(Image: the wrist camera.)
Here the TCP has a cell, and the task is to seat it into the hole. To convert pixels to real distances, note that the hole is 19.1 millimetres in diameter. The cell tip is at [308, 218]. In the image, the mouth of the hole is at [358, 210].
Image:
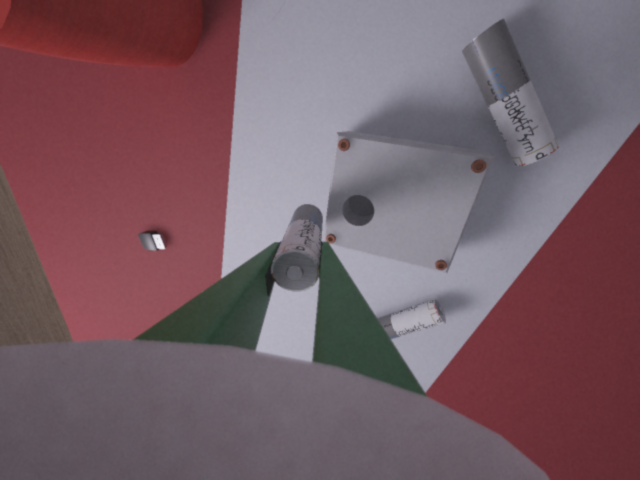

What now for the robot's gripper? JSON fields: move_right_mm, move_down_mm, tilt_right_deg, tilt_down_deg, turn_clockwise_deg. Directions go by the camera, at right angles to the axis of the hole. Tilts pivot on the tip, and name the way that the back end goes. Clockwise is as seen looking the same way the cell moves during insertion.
{"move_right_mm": 29.4, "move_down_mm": -5.7, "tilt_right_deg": -16, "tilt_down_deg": 2, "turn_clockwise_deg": 0}

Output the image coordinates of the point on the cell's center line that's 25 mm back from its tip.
[304, 233]

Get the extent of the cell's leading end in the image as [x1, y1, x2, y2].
[293, 203, 323, 232]

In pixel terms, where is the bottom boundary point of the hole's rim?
[357, 226]

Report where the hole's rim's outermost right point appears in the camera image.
[374, 212]

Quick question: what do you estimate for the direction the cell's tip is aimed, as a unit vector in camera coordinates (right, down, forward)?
[0.01, -0.40, 0.92]

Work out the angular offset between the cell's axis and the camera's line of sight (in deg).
18

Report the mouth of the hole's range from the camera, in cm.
15.2 cm

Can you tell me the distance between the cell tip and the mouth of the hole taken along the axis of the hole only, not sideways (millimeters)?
6

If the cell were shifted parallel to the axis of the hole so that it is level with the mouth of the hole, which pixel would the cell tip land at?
[311, 215]

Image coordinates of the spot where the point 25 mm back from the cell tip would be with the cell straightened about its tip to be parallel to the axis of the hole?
[291, 233]

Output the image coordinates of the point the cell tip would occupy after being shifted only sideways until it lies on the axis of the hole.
[356, 213]
